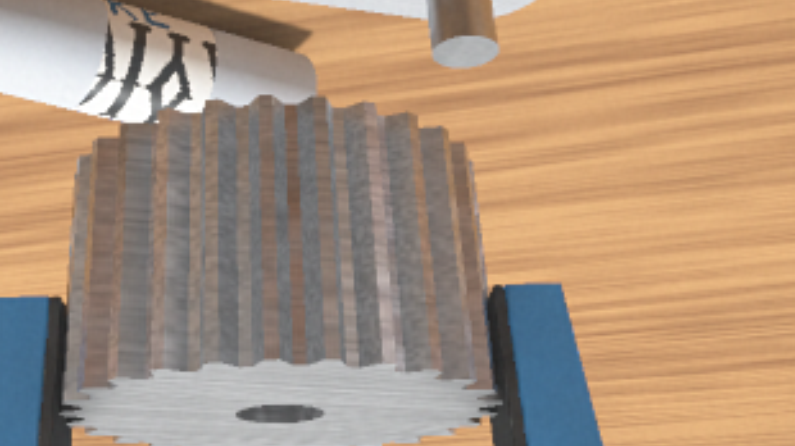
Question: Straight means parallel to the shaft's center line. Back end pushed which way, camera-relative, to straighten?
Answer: Toward the camera.
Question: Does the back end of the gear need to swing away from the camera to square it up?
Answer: No
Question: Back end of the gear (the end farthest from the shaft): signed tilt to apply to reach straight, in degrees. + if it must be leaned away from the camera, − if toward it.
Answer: -2°
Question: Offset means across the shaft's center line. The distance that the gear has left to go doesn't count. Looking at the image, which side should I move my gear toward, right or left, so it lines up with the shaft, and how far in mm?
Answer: Right, 17.7 mm
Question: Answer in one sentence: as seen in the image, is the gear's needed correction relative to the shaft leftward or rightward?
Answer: Its needed correction is rightward.
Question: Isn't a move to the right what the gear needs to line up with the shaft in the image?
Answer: Yes
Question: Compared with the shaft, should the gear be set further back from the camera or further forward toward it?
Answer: Further forward
